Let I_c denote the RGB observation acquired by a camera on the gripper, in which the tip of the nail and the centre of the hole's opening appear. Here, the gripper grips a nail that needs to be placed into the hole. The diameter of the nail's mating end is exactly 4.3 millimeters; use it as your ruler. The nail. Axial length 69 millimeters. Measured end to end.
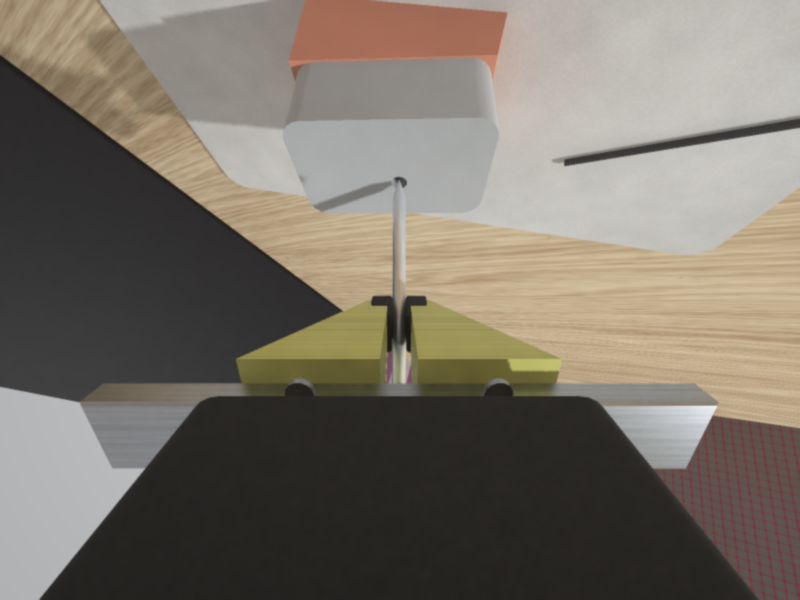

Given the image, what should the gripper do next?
Swing the nail's rear end 2° to the left and 17° toward the viewer, pivoting on its tip. Move the nail 1.2 mm away from the viewer. Then guide it straight in.
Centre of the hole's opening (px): (399, 182)
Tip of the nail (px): (399, 180)
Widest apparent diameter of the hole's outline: 16 px
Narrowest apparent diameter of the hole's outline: 12 px
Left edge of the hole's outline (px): (391, 182)
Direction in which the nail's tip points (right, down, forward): [0.00, -0.99, 0.13]
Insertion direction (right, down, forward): [0.03, -0.91, 0.41]
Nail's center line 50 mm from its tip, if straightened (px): (393, 319)
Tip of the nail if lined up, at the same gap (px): (399, 183)
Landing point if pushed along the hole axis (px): (399, 180)
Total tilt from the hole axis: 17°
